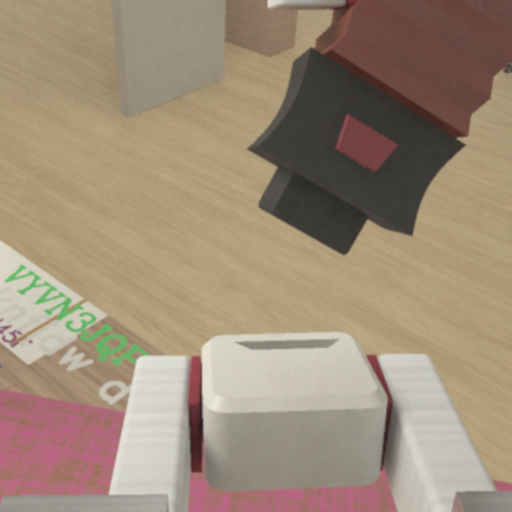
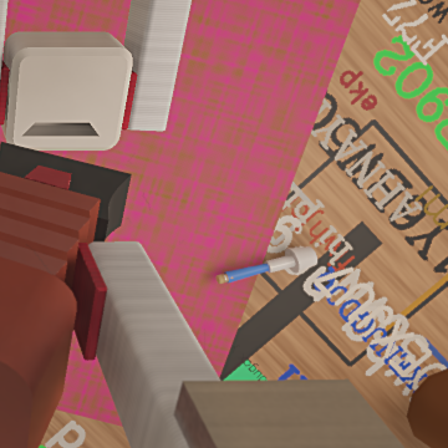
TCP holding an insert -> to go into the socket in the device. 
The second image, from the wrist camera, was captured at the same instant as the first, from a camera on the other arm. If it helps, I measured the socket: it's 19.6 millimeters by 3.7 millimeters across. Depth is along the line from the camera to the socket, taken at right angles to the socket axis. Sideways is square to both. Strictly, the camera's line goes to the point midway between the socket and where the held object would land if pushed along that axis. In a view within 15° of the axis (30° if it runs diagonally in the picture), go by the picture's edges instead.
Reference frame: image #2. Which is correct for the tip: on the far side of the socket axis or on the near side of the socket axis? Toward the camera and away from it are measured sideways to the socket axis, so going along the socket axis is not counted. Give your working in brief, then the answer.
Image #2: tip at (71, 164), socket at (61, 129)
Image #1: tip at (303, 232), socket at (288, 344)
Let g be the gap along the axis, d the offset away from image #2's camera, and s the offset to the right in image #2
s ≈ -1.6 mm
In image #2 it looks 7.9 mm out along the axis: 0.44 g + 0.9 d + 0.01 s = 7.9
In image #1 it looks 18.4 mm out along the axis: 0.91 g + 0.32 d - 0.27 s = 18.4
Solving: g = 20.1 mm, d = -1.0 mm
Answer: near side
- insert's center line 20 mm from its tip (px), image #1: (365, 121)
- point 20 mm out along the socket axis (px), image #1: (292, 234)
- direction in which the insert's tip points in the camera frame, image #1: [-0.48, 0.86, 0.17]
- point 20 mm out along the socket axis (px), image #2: (80, 164)
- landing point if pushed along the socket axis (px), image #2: (53, 129)
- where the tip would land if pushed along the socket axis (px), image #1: (299, 344)
